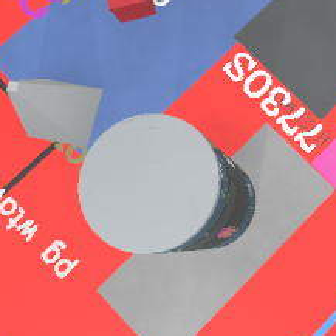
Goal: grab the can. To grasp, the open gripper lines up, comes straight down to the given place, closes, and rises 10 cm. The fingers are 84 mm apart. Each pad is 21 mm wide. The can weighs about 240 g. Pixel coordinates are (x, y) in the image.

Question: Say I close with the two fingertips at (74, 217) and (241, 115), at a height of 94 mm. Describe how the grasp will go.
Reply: It's held firmly, and lifts cleanly.
